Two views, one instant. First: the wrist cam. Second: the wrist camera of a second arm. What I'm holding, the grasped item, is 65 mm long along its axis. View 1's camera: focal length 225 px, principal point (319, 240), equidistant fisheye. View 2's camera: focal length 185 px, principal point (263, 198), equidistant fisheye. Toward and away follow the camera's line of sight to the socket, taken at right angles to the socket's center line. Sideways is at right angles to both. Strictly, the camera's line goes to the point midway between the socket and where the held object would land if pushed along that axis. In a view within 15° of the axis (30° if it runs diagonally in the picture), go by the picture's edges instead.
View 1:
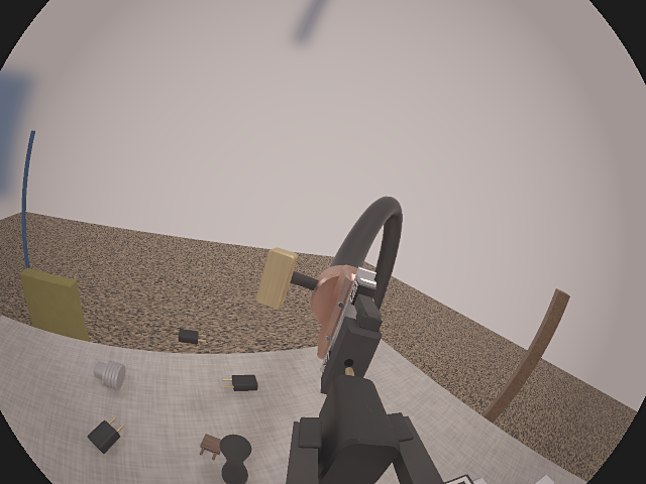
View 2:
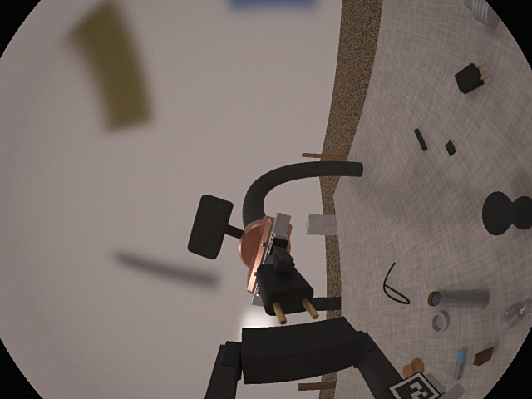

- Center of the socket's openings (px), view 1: (343, 375)
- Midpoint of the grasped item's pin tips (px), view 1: (343, 383)
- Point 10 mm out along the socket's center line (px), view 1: (344, 384)
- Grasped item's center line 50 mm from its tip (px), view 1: (352, 444)
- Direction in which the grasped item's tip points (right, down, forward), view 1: [0.02, 0.10, 0.99]
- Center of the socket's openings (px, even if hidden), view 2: (305, 331)
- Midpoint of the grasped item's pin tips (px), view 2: (300, 320)
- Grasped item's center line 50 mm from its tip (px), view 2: (279, 281)
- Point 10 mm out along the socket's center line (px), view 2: (300, 321)
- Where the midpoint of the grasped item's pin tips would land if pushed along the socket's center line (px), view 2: (304, 330)
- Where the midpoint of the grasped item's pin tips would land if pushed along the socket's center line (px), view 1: (342, 374)
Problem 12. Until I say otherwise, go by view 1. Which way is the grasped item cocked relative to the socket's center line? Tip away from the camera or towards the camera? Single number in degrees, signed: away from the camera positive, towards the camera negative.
5
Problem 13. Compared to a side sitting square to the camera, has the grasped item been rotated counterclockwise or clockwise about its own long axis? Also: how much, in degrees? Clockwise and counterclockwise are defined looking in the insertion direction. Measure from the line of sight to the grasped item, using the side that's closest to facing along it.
Clockwise, 26°
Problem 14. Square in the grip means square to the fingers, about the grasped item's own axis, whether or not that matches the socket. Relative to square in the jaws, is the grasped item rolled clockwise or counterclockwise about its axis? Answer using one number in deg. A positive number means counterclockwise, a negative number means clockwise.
-15
